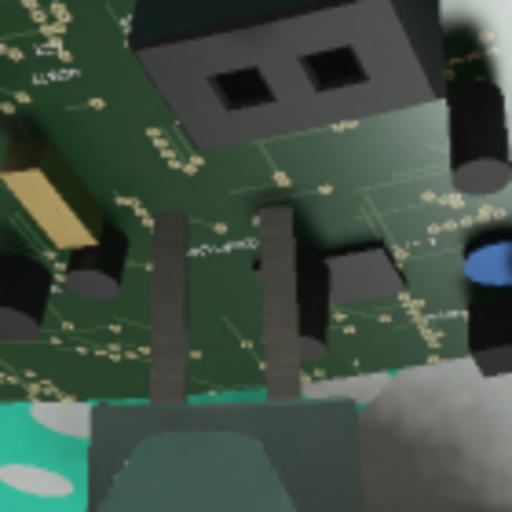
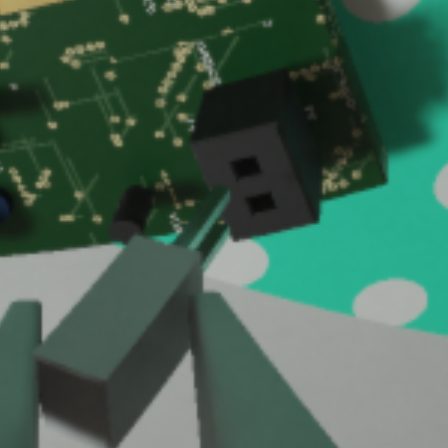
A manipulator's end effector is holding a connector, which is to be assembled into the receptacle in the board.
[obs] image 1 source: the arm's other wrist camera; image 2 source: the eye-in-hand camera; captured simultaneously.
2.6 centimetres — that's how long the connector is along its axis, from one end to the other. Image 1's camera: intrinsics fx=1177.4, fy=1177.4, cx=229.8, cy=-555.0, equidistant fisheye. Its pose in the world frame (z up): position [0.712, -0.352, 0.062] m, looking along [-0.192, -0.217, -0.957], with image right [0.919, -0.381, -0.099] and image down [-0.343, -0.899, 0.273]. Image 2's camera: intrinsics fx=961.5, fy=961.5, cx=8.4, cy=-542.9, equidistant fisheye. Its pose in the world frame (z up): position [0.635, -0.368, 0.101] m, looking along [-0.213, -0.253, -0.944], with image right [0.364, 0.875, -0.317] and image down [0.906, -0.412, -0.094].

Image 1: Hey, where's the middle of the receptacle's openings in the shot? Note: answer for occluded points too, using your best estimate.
(287, 79)
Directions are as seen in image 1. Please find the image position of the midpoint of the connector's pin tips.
(223, 214)
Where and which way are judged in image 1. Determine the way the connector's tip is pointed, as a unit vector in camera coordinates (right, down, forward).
[-0.02, -0.53, 0.85]
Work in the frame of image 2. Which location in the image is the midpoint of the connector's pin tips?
(222, 210)
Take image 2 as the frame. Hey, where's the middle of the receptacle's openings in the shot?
(255, 186)
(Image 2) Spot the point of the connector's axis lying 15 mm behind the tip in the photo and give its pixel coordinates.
(145, 316)
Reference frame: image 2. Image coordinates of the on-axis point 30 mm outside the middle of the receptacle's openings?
(209, 400)
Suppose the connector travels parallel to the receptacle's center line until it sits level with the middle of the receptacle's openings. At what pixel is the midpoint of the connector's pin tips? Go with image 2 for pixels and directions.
(232, 166)
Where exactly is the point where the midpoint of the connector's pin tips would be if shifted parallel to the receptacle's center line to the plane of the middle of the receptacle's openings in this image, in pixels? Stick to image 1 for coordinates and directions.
(237, 107)
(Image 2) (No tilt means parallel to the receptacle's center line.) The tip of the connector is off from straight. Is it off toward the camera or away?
toward
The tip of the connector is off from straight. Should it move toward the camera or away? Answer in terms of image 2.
away
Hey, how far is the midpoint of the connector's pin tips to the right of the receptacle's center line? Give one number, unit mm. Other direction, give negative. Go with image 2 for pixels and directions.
-3
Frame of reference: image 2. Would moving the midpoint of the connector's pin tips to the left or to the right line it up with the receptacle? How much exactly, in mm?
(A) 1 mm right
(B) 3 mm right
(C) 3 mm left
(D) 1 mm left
B
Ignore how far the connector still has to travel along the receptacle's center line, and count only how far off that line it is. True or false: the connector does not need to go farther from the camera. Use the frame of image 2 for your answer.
False
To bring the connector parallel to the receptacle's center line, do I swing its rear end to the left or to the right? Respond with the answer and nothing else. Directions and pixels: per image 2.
right
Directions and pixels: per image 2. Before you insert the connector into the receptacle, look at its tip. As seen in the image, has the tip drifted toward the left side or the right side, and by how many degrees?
The right side, 16 degrees
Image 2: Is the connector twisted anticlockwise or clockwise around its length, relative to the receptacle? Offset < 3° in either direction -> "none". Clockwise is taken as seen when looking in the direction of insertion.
clockwise
